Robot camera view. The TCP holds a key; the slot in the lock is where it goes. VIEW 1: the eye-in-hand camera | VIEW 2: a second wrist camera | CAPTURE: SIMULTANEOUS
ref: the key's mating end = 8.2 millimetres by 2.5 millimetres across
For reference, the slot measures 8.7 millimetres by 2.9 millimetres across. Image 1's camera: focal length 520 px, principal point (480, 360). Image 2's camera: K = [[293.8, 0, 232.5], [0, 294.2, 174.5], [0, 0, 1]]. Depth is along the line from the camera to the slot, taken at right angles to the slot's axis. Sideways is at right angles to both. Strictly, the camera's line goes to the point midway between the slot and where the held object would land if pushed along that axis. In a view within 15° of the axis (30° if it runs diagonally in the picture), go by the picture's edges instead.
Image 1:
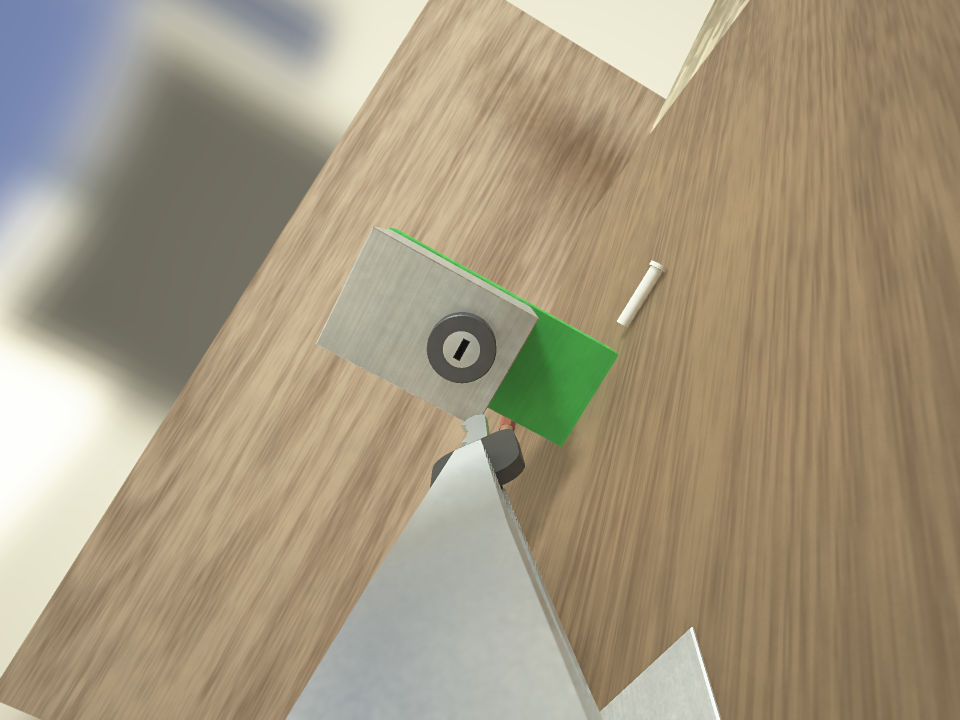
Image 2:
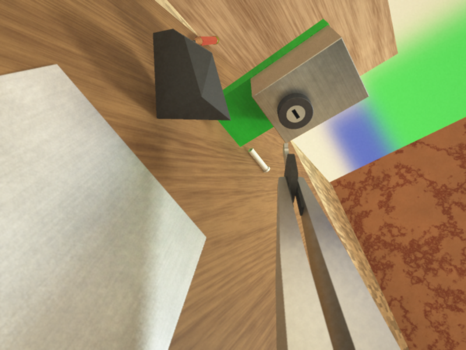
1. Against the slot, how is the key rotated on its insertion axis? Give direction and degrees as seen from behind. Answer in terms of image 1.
Clockwise 36.3°
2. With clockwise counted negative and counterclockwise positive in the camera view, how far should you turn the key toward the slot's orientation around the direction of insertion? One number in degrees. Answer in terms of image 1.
+36.3°
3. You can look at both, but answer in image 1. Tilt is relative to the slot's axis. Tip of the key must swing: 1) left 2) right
2
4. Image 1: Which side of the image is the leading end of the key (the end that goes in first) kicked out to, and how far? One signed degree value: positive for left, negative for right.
2.3°
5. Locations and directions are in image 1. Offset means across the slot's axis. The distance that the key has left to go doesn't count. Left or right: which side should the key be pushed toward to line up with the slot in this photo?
left
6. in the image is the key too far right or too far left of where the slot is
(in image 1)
too far right
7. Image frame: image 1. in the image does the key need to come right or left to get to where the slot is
left
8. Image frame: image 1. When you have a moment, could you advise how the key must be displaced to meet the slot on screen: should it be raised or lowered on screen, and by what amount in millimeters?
Raised, 13 mm
